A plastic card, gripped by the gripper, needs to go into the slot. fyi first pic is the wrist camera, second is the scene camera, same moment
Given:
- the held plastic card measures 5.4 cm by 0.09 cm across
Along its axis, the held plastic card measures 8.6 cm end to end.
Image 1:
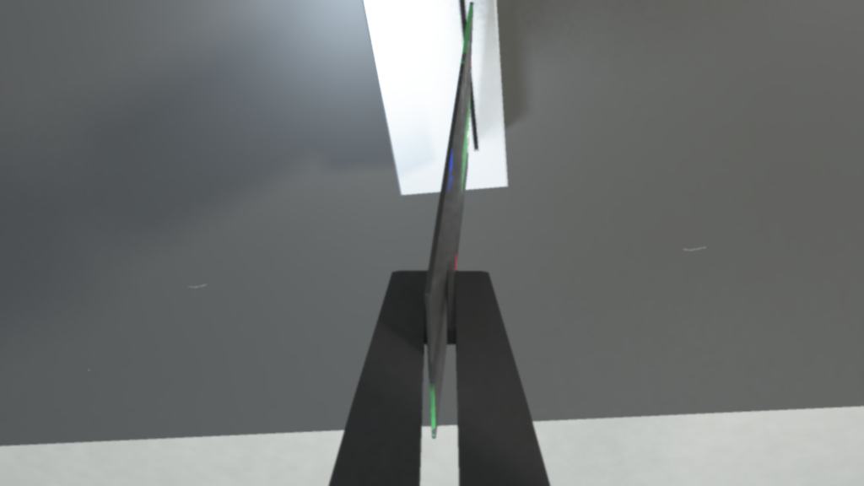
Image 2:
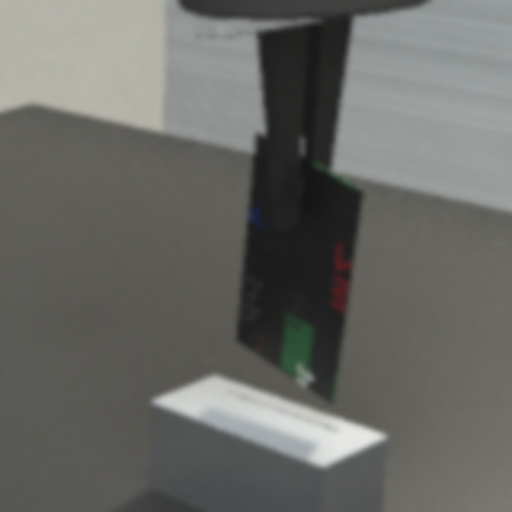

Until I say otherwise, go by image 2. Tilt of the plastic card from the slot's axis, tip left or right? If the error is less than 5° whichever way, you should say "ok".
ok

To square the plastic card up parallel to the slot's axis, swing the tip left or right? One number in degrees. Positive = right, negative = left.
3

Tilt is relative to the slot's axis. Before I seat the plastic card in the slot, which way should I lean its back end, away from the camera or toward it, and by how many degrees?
Away from the camera, by 10 degrees.

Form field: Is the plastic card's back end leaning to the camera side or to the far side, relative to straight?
The back end leans 10° to the camera side.

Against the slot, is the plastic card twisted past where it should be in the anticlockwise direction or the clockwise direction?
clockwise

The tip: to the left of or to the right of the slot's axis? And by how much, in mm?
0 mm

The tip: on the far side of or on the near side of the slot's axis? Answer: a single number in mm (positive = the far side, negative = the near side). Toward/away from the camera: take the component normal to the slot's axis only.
0
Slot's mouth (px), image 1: (468, 70)
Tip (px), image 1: (468, 94)
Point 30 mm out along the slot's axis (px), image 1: (469, 120)
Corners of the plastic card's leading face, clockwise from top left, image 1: (469, 6), (473, 6), (468, 164), (465, 164)
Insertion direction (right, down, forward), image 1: [0.03, -0.64, 0.77]
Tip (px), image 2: (283, 371)
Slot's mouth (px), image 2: (281, 410)
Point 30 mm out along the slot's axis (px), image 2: (285, 336)
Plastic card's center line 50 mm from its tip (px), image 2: (297, 253)
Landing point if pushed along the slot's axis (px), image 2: (281, 410)
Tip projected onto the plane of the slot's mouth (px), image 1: (468, 70)
